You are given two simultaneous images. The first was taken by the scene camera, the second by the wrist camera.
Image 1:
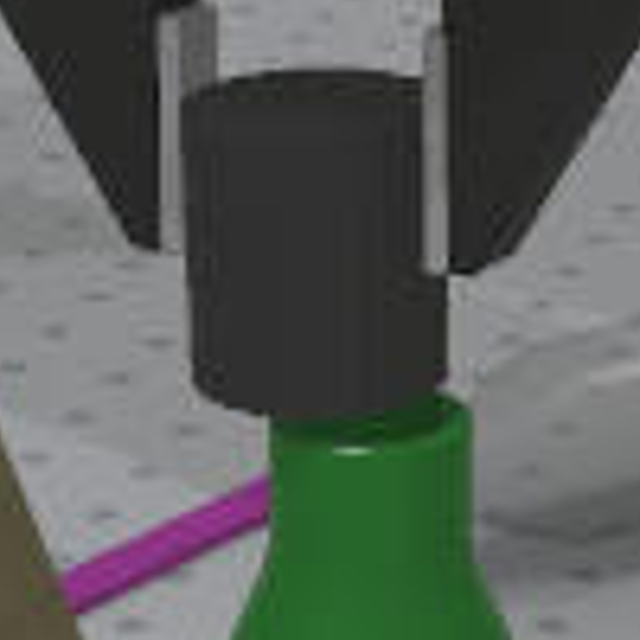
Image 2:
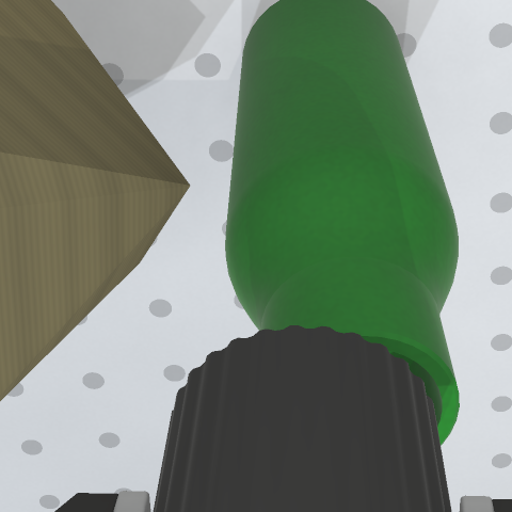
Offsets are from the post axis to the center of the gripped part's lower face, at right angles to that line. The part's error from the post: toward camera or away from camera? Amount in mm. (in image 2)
Toward camera, 1 mm.
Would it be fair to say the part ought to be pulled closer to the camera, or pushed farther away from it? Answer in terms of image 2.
pushed
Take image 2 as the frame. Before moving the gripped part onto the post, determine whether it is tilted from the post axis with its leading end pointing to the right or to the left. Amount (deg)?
1.8 degrees right
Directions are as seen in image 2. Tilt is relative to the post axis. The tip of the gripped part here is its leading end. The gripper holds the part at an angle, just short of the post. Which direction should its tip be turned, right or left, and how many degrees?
Left, 1.8 degrees
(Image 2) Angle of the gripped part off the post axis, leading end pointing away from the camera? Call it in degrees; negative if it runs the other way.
0.2
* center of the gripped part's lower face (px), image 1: (320, 375)
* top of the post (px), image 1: (370, 413)
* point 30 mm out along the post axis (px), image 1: (369, 98)
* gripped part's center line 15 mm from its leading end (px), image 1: (314, 219)
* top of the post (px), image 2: (359, 412)
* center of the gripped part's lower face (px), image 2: (303, 429)
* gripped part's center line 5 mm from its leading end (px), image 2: (303, 474)
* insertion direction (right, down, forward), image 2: [-0.03, -0.45, 0.89]
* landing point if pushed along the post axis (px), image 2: (302, 407)
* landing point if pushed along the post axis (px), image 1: (320, 403)
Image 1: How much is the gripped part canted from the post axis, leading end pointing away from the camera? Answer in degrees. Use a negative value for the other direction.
-0.8
